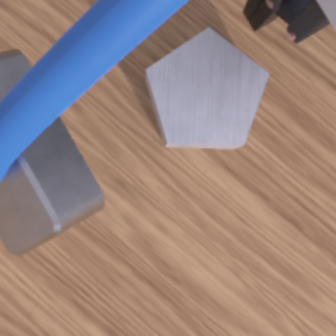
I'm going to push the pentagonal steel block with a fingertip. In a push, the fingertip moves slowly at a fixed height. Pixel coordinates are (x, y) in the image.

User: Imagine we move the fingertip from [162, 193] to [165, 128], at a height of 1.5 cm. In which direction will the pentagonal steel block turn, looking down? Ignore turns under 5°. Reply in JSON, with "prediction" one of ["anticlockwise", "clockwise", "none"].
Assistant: {"prediction": "clockwise"}
